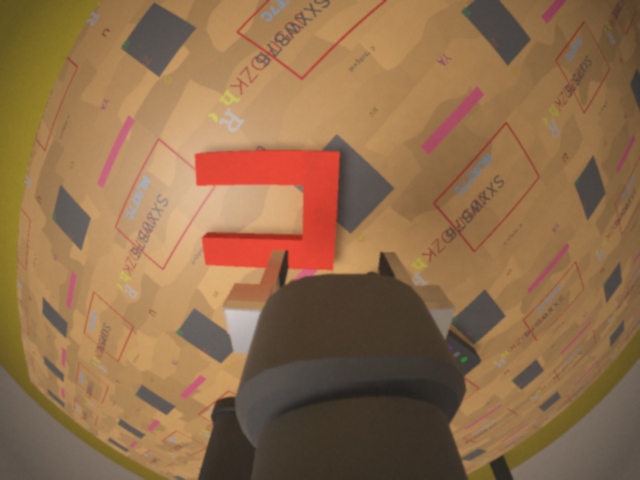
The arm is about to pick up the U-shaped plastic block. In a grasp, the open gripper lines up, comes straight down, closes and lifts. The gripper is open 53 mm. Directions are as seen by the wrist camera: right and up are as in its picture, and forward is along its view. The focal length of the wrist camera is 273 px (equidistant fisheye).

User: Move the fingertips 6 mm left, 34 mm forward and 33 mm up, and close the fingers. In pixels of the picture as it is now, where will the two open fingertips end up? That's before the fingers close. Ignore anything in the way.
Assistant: (285, 209) and (360, 210)

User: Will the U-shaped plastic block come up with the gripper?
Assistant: Yes

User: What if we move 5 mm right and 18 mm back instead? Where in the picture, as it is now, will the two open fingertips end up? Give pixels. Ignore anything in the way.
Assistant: (294, 261) and (395, 262)

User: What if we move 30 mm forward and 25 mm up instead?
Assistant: (293, 220) and (369, 221)
